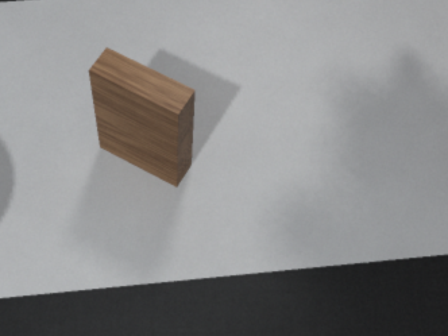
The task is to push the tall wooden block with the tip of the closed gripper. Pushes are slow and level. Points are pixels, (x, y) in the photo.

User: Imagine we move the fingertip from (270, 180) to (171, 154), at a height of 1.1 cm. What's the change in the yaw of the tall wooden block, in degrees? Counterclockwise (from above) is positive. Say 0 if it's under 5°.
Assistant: 0
